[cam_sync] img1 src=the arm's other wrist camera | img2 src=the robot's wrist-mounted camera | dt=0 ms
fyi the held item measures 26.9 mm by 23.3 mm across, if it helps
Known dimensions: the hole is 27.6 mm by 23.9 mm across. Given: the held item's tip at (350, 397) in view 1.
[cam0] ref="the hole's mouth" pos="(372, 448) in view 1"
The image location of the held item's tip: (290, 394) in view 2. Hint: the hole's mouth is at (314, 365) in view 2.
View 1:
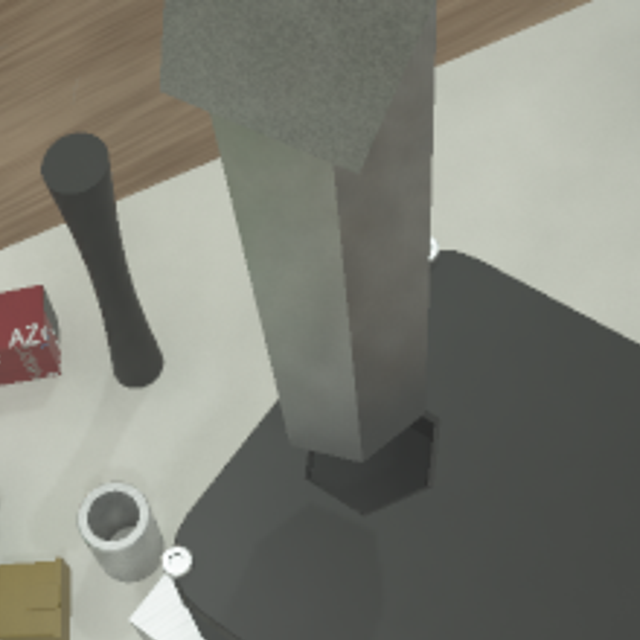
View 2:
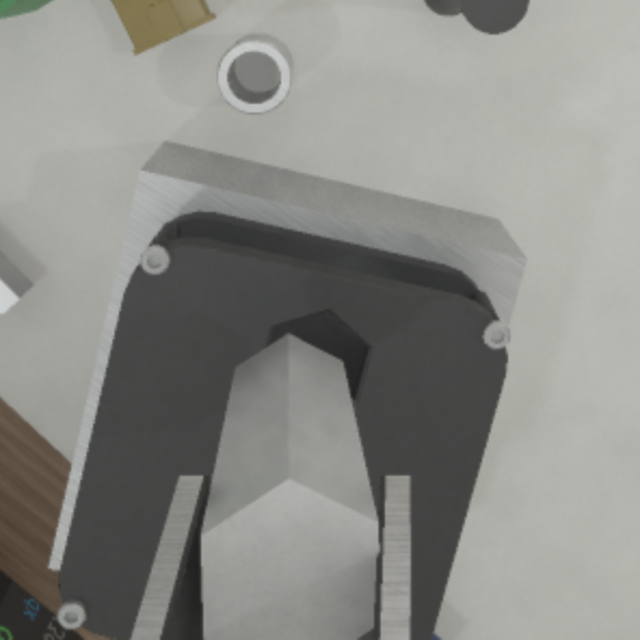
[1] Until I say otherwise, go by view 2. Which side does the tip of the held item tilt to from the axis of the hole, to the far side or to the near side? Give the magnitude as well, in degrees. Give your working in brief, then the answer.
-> Tip at (290, 394)
50 mm back along its center line: (290, 473)
If it were straight, that would be at (283, 514)
The difference has a component of 39.3 px to the near side
At about 5.46 px/mm, that's 39.3 / 5.46 = 7.2 mm
Its rear end leans asin(7.2 / 50) = 8° that way, so its tip points to the far side
Final answer: Far side, 8°
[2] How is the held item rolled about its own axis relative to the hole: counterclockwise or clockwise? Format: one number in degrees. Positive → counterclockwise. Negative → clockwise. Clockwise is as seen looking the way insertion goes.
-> 15
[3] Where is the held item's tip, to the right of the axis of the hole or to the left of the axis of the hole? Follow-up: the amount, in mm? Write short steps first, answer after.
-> Tip at (290, 394), hole at (314, 365)
Gap along the axis ≈ 27.2 mm
Pushed straight in, it lands at (292, 349)
Its miss has a component of 22.5 px left
Scale that way ≈ 4.11 px/mm
Offset = 22.5 / 4.11 = 5.5 mm
Final answer: Left, 5.5 mm
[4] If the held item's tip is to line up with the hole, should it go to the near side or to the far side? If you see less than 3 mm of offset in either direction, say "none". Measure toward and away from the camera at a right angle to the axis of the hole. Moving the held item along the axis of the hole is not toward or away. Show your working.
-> View 2: tip at (290, 394), hole at (314, 365)
View 1: tip at (350, 397), hole at (372, 448)
Let g be the gap along the axis, d the offset away from view 2's camera, and s the offset to the right in view 2
s ≈ -5.5 mm
In view 2 it looks 6.1 mm out along the axis: 0.37 g + 0.93 d + 0.03 s = 6.1
In view 1 it looks 8.3 mm out along the axis: 0.45 g - 0.22 d + 0.87 s = 8.3
Solving: g = 27.1 mm, d = -4.0 mm
Final answer: Far side
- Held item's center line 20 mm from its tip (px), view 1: (342, 323)
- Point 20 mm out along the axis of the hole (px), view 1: (381, 399)
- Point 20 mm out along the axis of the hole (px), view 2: (314, 399)
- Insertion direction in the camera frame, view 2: [-0.10, -0.15, 0.98]
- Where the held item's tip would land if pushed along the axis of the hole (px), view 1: (342, 464)
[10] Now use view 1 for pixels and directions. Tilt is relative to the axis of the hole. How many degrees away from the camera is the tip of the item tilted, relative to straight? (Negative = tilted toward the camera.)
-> -4°
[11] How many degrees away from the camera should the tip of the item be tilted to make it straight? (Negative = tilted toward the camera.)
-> 4°
